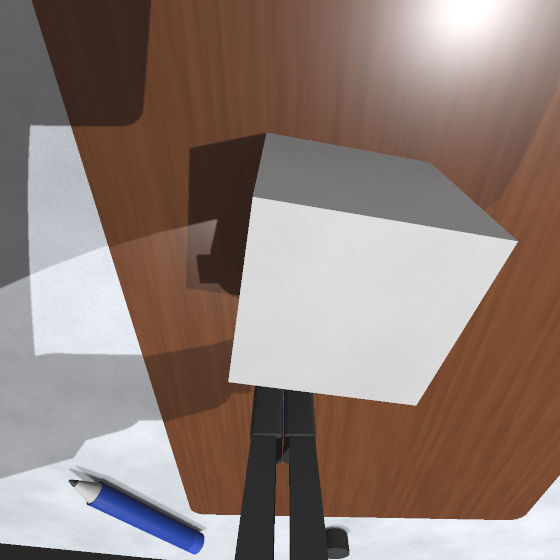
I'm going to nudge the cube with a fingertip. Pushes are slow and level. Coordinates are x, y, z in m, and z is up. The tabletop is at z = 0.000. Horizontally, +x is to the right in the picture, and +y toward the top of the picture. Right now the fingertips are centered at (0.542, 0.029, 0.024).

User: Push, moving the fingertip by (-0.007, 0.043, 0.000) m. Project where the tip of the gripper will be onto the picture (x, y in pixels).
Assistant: (260, 300)

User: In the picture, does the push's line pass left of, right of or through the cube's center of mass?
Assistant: Left of it

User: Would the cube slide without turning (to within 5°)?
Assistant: No.

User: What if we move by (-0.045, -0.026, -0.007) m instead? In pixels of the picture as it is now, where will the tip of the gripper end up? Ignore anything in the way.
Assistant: (177, 417)
